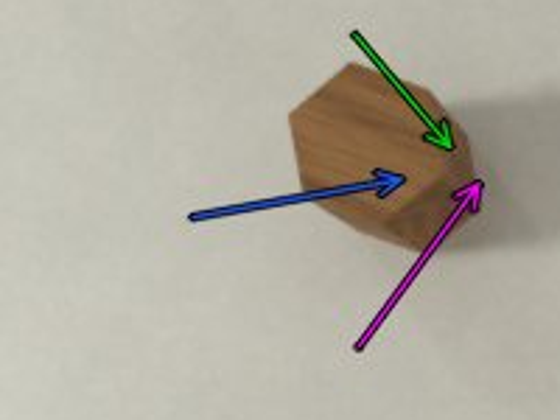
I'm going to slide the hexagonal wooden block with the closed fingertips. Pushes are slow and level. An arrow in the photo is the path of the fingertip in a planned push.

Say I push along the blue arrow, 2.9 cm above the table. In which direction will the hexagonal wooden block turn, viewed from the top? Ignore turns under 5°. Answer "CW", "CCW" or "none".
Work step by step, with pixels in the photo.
The push goes from [192, 217] to [400, 179].
In the photo, it goes mostly right.
The center of mass is at [390, 164]. Projected to the push's height, it's at [383, 158].
The push's line passes below the center of mass.
Pushing right, below the center of mass, turns it counterclockwise.
Answer: CCW
